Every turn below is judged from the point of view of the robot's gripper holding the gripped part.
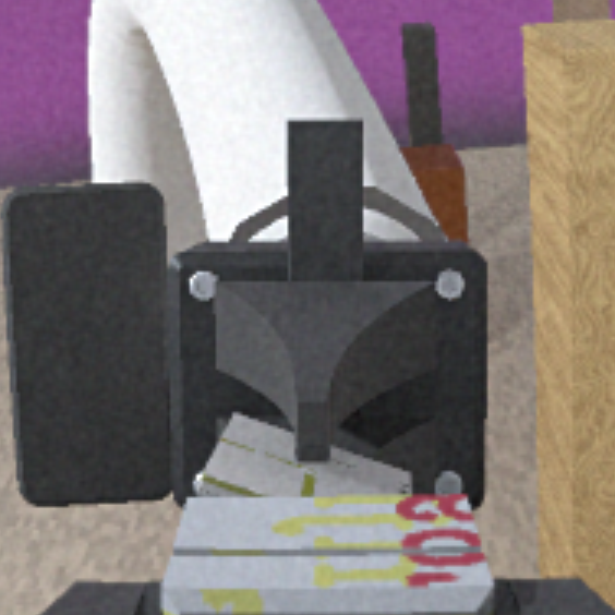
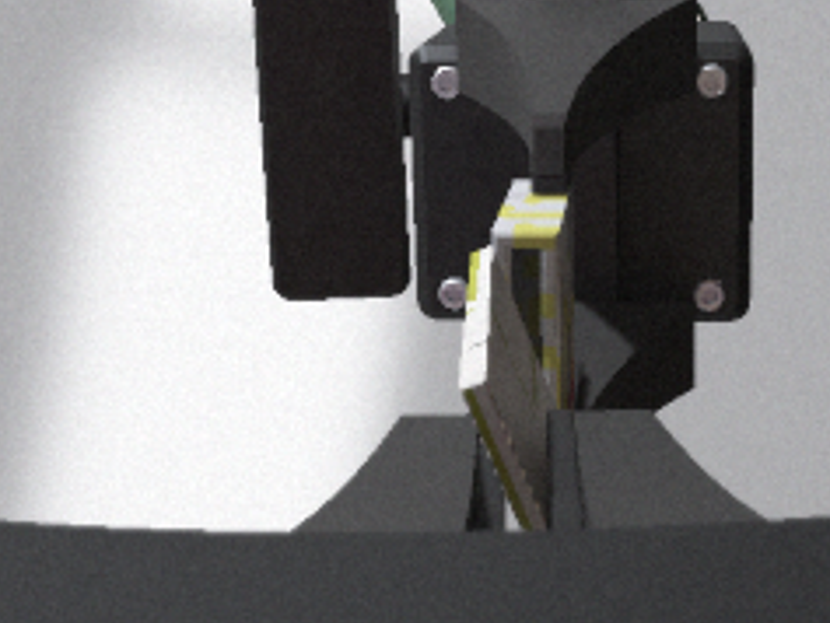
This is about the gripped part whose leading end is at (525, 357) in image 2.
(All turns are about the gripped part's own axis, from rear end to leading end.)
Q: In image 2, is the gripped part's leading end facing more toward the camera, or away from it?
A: Away
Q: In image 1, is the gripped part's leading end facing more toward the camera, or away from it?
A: Toward
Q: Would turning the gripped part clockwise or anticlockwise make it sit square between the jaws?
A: Clockwise
